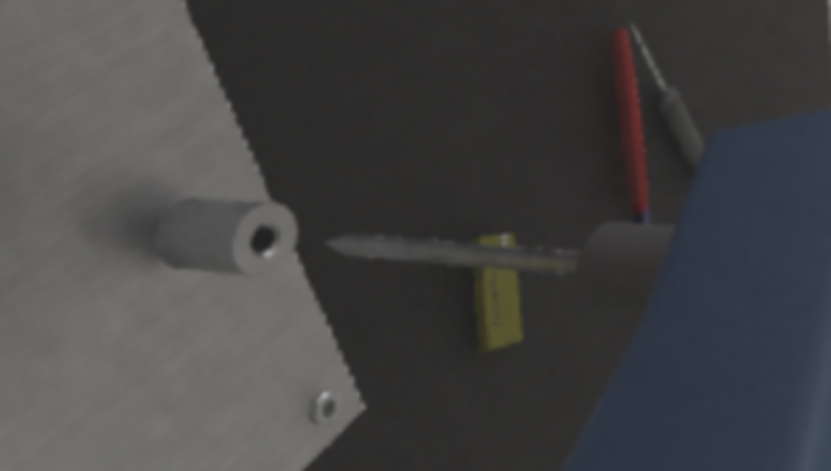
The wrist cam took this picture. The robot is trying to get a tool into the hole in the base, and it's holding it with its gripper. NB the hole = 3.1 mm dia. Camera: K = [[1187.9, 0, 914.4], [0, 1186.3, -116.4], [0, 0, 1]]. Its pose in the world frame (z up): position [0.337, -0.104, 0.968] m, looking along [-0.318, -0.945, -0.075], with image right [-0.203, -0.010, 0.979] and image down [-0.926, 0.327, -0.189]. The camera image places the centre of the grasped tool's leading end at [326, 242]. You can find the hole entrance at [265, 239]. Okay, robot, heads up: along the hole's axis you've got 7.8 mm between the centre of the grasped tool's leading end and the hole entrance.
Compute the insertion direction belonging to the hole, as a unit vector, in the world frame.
[0.00, -0.35, -0.94]
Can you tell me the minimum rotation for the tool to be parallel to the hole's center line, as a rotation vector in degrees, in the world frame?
[0, 0, 0]
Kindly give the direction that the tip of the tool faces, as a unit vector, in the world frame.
[0.00, -0.35, -0.94]
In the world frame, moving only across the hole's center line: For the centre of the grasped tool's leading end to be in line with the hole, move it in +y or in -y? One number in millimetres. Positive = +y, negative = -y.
1.2
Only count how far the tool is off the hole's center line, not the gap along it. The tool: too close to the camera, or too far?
Too far
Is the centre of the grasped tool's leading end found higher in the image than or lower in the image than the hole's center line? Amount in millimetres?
0.3 mm higher
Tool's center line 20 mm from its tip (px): [462, 253]
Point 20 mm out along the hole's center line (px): [395, 250]
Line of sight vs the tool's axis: 40.9 degrees
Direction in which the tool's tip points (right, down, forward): [-0.91, 0.06, 0.40]
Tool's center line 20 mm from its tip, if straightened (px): [462, 253]
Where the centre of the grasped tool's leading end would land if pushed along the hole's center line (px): [278, 238]
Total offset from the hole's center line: 1.6 mm
